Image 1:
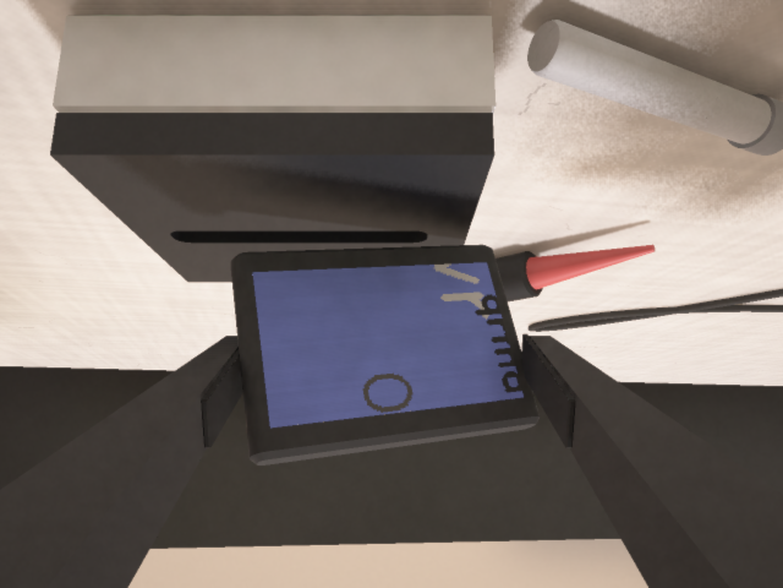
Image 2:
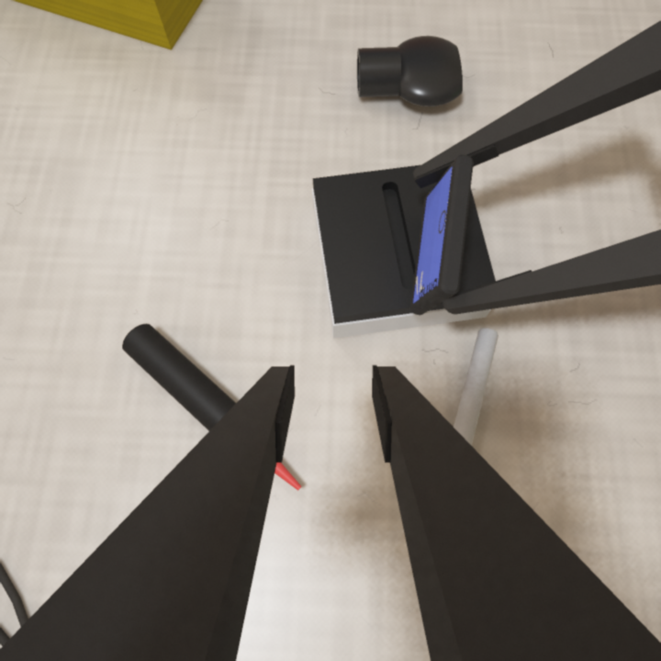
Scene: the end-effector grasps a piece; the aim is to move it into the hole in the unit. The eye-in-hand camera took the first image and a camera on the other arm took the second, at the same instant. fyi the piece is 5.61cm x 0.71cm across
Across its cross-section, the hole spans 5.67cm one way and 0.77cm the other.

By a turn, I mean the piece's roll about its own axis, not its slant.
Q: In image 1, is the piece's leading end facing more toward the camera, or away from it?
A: Away
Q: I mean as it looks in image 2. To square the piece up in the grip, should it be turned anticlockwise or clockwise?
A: Anticlockwise
